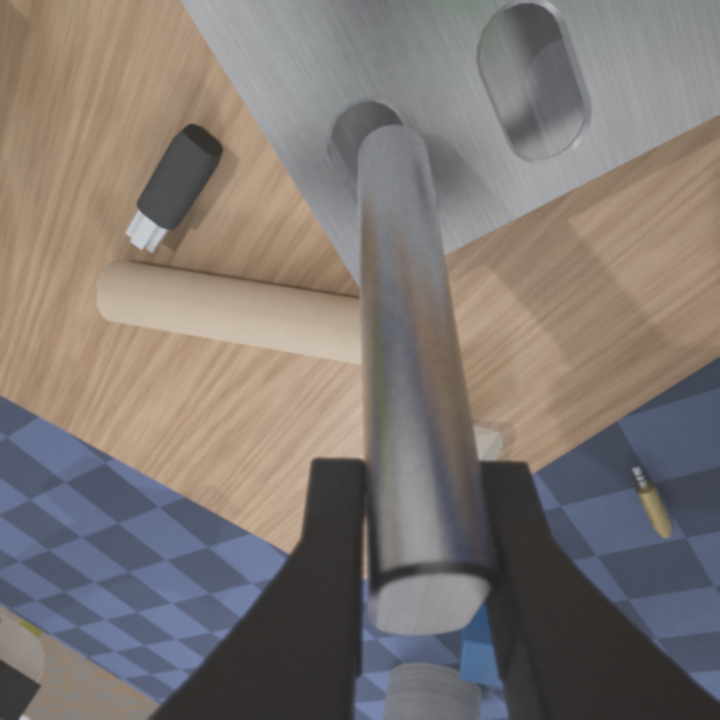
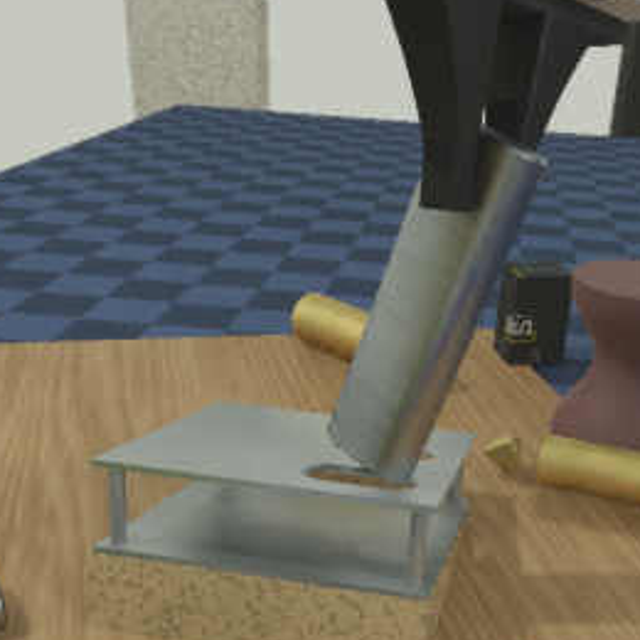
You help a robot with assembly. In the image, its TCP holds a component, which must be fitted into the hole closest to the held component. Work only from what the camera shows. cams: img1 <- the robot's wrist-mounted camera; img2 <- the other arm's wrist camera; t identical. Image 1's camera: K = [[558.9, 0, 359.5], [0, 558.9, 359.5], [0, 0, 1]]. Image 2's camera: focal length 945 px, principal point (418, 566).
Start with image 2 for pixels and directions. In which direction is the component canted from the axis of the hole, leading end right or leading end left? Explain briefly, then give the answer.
Leading end at (367, 456)
50 mm back along its center line: (428, 305)
If it were straight, that would be at (380, 287)
The difference has a component of 47.6 px right
At about 3.5 px/mm, that's 47.6 / 3.5 = 13.6 mm
Its back end leans asin(13.6 / 50) = 16° that way, so its leading end points left
Answer: left
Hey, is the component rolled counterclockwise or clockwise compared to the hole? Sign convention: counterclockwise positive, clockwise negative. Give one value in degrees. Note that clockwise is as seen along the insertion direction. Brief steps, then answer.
Across its leading end, its midline runs from (336, 430) to (400, 482)
Matched to the hole, that would run from (323, 435) to (412, 476)
So it's rolled about 30° clockwise
Answer: -30
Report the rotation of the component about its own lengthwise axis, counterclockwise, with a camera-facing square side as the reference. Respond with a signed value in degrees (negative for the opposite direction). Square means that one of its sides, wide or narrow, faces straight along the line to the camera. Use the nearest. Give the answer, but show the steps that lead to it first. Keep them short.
Across its leading end, its midline runs from (336, 430) to (400, 482)
Square to the camera, that would run from (322, 437) to (412, 474)
So it's rolled about 35° clockwise
Answer: -35
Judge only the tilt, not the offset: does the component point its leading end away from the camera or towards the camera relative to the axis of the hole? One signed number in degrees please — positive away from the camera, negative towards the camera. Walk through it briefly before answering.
If it were straight, the component would be seen about 76° from end-on
It's seen about 65° from end-on
Its back end leans 76 - 65 = 11° towards the camera, so its leading end points away from the camera
Answer: 11
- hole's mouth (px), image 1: (384, 173)
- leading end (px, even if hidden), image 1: (390, 185)
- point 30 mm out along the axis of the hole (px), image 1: (388, 209)
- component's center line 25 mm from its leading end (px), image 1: (396, 254)
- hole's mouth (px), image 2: (360, 476)
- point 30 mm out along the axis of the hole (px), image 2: (367, 379)
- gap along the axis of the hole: 6.7 mm
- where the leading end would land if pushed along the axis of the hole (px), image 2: (366, 476)
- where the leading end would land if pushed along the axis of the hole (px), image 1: (389, 178)
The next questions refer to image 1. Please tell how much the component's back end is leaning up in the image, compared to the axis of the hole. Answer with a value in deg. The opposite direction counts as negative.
-20
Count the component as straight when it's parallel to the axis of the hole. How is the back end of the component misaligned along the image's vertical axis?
Tilted down
